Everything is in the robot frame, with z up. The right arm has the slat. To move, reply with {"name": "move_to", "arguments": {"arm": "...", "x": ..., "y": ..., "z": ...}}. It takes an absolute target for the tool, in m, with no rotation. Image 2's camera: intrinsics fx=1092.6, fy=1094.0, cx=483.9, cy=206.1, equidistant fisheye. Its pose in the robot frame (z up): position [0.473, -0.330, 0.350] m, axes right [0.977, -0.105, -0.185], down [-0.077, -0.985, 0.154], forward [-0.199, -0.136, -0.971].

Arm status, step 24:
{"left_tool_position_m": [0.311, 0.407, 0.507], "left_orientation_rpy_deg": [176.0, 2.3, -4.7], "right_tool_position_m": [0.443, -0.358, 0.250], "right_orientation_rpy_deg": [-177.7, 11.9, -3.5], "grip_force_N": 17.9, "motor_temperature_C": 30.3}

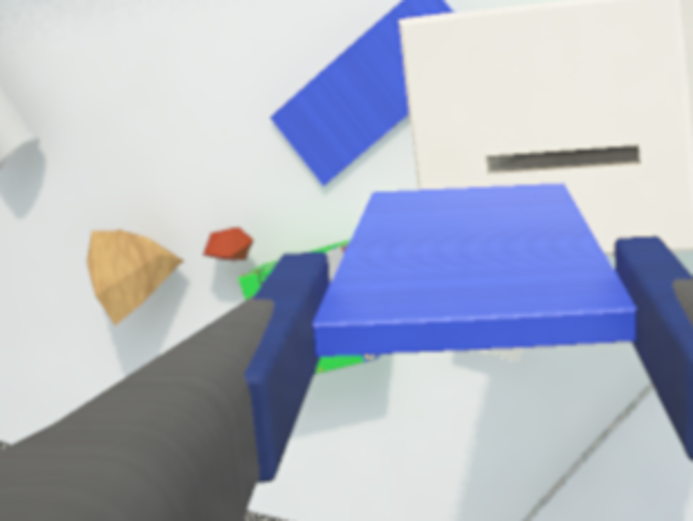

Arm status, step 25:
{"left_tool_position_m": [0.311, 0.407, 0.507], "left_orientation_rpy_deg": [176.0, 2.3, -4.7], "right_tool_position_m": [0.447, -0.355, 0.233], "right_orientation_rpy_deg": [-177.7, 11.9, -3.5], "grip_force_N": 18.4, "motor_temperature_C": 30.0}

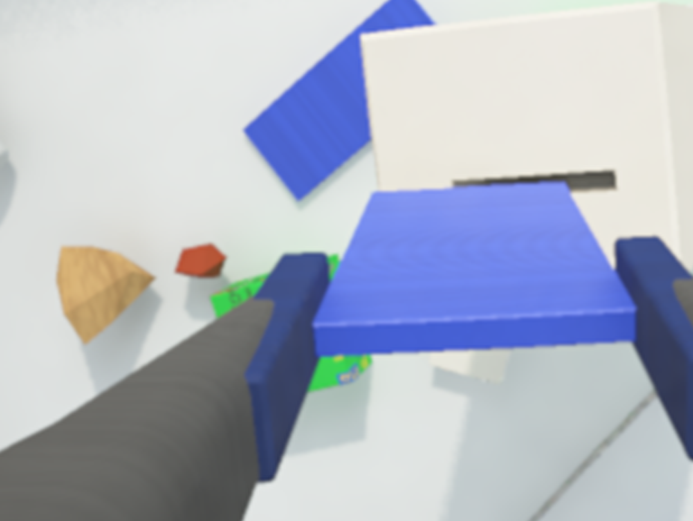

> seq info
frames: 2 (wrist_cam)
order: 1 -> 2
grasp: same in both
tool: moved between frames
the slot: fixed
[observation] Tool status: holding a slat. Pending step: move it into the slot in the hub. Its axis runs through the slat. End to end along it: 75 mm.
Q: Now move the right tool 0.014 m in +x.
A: {"name": "move_to", "arguments": {"arm": "right", "x": 0.461, "y": -0.355, "z": 0.233}}

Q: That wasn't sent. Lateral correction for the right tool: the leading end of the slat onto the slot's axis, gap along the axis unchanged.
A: {"name": "move_to", "arguments": {"arm": "right", "x": 0.450, "y": -0.357, "z": 0.233}}

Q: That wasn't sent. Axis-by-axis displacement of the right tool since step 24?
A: [0.004, 0.003, -0.017]

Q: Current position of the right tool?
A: [0.447, -0.355, 0.233]
